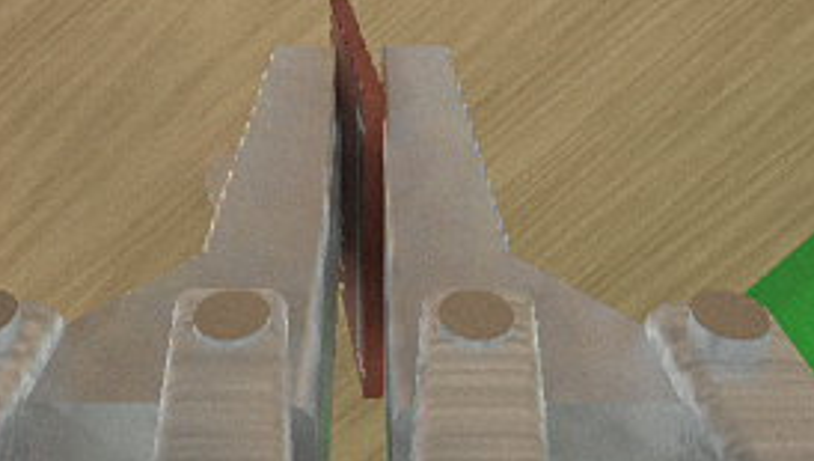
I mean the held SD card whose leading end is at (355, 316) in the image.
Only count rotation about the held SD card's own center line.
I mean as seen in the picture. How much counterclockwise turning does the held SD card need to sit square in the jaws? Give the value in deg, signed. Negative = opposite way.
-9

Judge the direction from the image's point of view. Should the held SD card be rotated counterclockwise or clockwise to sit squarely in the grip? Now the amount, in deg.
Clockwise, 9°
